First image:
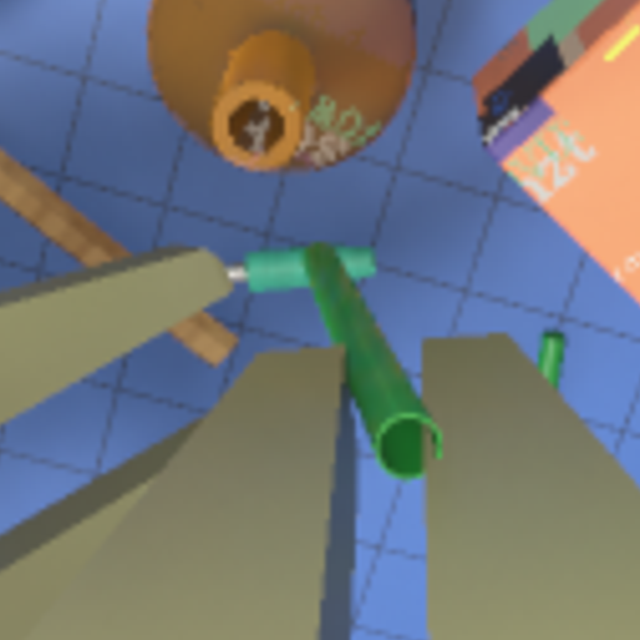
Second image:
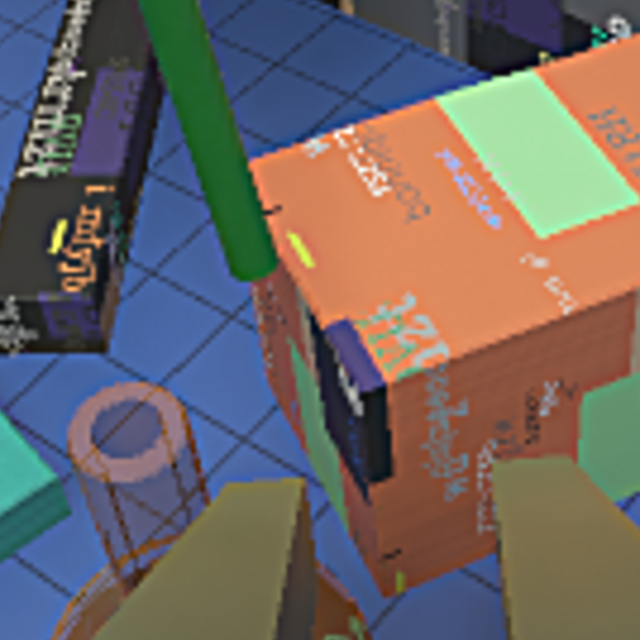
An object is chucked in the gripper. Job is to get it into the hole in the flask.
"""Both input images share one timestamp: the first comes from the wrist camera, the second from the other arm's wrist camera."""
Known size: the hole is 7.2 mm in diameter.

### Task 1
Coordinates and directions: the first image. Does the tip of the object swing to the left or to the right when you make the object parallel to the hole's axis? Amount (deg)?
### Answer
3° right
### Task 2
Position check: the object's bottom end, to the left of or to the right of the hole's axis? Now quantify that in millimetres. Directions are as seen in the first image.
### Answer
11.2 mm right
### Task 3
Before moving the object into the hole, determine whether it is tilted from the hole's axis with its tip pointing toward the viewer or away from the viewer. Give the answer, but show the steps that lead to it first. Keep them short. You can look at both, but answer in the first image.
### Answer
Tip at (320, 259)
50 mm back along its center line: (351, 325)
If it were straight, that would be at (297, 430)
The difference has a component of 108.6 px toward the viewer
At about 9.66 px/mm, that's 108.6 / 9.66 = 11.2 mm
Its back end leans asin(11.2 / 50) = 13° that way, so its tip points away from the viewer
Answer: away
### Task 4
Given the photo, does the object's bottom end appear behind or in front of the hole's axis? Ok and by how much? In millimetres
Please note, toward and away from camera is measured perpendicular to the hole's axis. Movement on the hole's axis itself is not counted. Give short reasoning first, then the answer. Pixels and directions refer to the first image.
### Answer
The first image: tip at (320, 259), hole at (256, 126)
The second image: tip at (254, 265), hole at (126, 428)
Let g be the gap along the axis, d the offset away from the first image's camera, and s the offset to the right in the first image
s ≈ 11.2 mm
In the first image it looks 13.2 mm out along the axis: 0.27 g + 0.96 d - 0.09 s = 13.2
In the second image it looks 10.3 mm out along the axis: 0.64 g - 0.61 d + 0.46 s = 10.3
Solving: g = 17.5 mm, d = 9.9 mm
Answer: 9.9 mm behind
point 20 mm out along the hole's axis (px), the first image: (243, 169)
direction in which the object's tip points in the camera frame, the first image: [-0.14, -0.19, 0.97]
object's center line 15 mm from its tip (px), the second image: (207, 122)
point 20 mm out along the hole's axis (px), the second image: (83, 286)
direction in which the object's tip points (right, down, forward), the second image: [0.17, 0.69, 0.70]
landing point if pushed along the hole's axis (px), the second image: (277, 391)
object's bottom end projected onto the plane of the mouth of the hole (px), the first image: (325, 216)
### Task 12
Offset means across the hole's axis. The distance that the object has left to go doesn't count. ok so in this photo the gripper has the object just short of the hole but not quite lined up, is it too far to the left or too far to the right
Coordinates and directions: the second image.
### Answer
too far to the right
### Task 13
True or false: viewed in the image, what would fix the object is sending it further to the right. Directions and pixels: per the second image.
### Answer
False
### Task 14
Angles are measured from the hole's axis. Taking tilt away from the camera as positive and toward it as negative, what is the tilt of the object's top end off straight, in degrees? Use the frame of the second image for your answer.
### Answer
+12°
